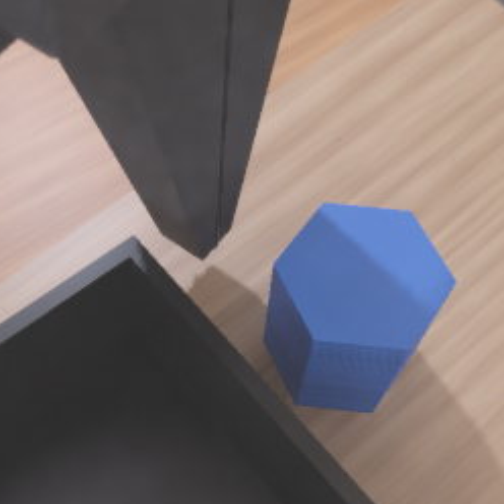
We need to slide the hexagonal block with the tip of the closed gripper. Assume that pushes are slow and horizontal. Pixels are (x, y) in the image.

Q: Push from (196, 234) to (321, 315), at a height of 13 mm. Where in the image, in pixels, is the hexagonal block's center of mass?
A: (349, 314)

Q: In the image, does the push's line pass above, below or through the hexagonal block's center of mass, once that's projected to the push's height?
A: Through it

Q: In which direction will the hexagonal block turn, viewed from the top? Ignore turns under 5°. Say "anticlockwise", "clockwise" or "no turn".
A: no turn
